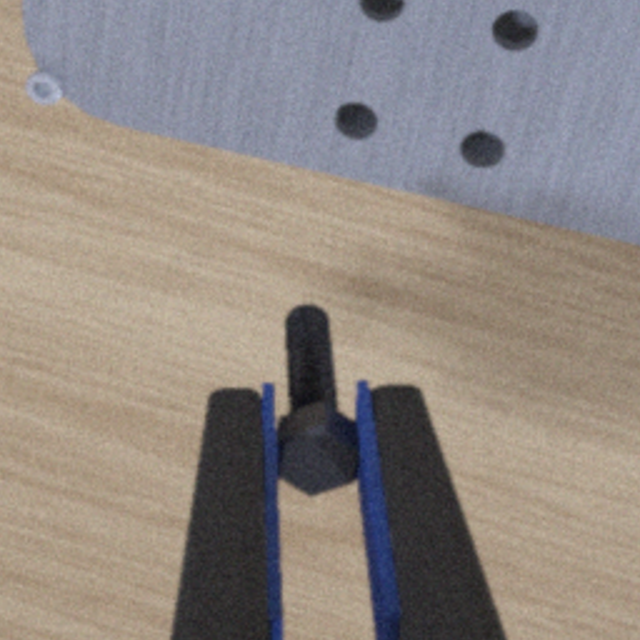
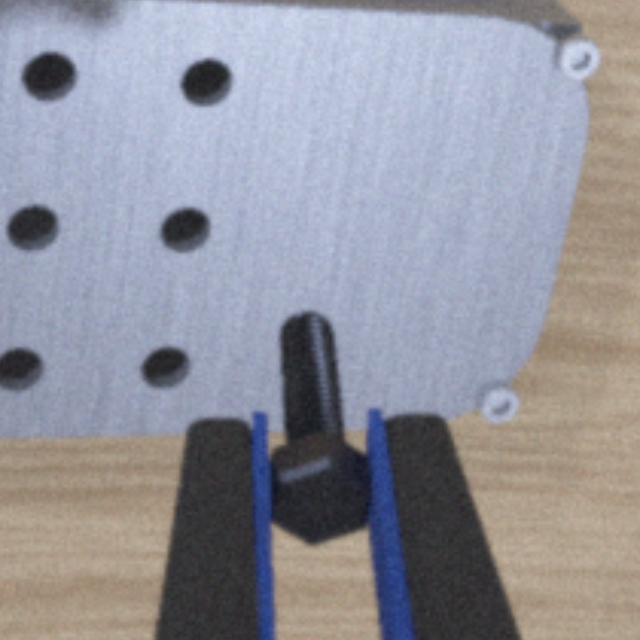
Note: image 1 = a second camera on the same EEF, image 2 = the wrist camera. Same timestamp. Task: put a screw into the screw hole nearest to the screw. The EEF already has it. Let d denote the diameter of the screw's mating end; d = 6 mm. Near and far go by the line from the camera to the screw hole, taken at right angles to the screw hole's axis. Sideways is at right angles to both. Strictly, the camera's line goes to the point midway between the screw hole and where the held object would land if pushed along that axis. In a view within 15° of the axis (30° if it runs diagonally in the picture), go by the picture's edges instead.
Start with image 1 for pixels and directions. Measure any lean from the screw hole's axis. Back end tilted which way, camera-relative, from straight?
Toward the camera.
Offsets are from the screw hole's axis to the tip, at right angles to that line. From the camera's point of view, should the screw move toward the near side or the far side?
Toward the far side.
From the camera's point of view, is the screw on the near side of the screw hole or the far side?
The near side.
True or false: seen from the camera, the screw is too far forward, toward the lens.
True
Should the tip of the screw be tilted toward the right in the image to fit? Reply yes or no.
yes
